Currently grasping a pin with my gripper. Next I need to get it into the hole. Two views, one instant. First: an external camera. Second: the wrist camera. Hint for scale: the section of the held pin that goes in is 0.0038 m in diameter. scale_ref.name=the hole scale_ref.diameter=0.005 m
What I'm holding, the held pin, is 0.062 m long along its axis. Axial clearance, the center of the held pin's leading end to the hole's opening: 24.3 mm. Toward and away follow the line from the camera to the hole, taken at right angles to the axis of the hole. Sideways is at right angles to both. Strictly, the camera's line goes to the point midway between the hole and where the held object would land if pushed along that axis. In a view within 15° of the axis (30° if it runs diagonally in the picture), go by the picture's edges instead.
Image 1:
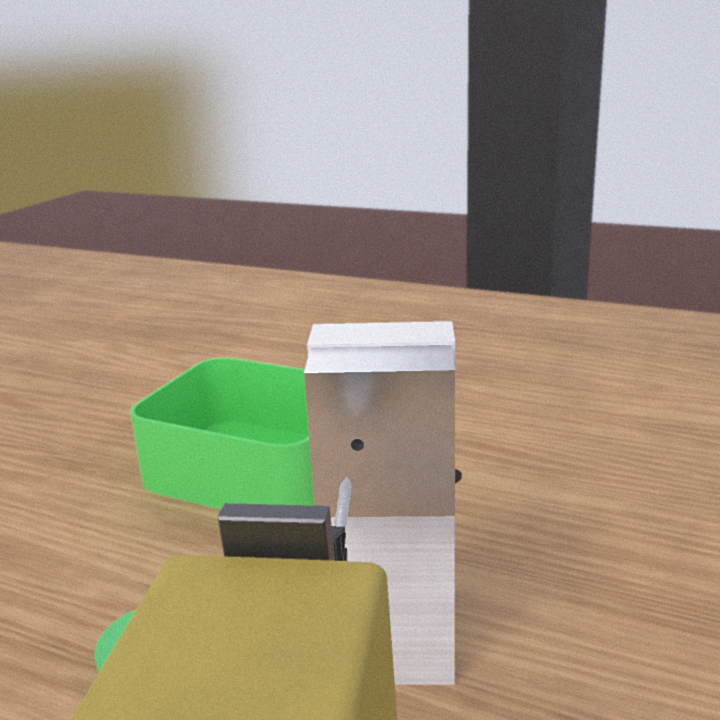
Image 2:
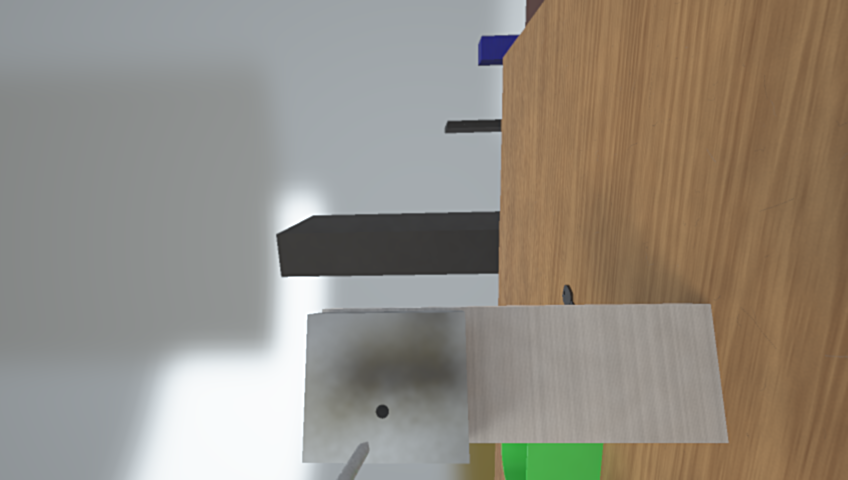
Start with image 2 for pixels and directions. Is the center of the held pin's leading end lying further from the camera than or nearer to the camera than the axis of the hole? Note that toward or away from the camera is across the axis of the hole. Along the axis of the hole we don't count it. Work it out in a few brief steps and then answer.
Image 2: tip at [367, 442], hole at [382, 411]
Image 1: tip at [347, 477], hole at [357, 444]
Let g be the gap along the axis, d the offset away from image 2's camera, and s the offset to the right in image 2
s ≈ 0.1 mm
In image 2 it looks 9.5 mm out along the axis: 0.3 g + 0.95 d = 9.5
In image 1 it looks 11.4 mm out along the axis: 0.5 g - 0.29 d + 0.82 s = 11.4
Solving: g = 24.0 mm, d = 2.4 mm
Final answer: Further

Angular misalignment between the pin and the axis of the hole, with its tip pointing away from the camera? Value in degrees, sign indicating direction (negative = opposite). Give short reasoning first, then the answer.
If it were straight, the pin would be seen about 21° from end-on
It's seen about 23° from end-on
Its tail end leans 23 - 21 = 2° further from the camera, so its tip points nearer to the camera
Final answer: -2
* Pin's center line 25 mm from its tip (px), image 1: [341, 517]
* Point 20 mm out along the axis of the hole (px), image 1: [354, 473]
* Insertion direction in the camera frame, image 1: [0.04, -0.38, 0.92]
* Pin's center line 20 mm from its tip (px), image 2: [349, 472]
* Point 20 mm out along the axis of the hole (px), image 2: [373, 430]
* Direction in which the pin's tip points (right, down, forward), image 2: [0.08, 0.15, 0.99]
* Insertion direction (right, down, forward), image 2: [0.04, 0.15, 0.99]
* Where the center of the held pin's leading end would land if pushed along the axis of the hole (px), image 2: [379, 417]
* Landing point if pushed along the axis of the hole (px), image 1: [351, 442]

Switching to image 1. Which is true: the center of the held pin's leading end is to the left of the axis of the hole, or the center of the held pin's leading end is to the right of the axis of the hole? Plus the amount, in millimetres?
Left, 2.3 mm
